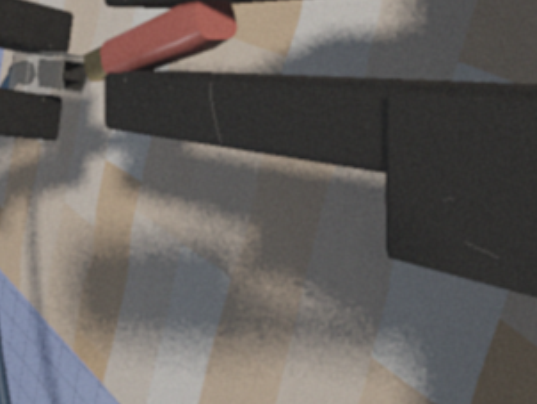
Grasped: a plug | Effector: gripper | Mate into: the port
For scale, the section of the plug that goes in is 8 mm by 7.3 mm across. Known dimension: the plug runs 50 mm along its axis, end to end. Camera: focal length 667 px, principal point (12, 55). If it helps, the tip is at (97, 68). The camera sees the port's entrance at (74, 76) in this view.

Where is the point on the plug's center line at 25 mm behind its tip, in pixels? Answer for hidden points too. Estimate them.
(148, 47)

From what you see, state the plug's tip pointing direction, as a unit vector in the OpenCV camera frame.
[-0.35, 0.21, 0.91]

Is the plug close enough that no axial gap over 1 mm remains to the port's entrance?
no

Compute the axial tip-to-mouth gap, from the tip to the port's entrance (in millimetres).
11.8 mm

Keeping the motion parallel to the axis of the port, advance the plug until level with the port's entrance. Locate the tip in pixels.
(69, 66)

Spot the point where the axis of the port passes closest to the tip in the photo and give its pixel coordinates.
(102, 77)

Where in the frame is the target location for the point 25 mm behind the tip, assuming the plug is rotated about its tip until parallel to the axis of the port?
(168, 71)

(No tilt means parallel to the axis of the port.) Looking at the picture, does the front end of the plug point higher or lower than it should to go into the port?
lower

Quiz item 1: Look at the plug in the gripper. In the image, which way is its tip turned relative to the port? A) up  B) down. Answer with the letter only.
B

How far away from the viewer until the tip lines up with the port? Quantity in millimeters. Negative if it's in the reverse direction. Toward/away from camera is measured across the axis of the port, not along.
+1.9

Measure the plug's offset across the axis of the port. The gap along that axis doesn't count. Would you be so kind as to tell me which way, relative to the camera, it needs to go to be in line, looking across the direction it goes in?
Away from the camera

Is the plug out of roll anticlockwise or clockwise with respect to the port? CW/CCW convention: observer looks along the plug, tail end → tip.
anticlockwise

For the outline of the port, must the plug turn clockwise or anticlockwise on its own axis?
clockwise

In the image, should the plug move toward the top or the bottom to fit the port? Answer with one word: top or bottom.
bottom

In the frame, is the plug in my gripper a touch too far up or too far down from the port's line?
up

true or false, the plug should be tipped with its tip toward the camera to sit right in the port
true

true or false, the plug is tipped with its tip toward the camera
false

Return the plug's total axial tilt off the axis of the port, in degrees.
18°
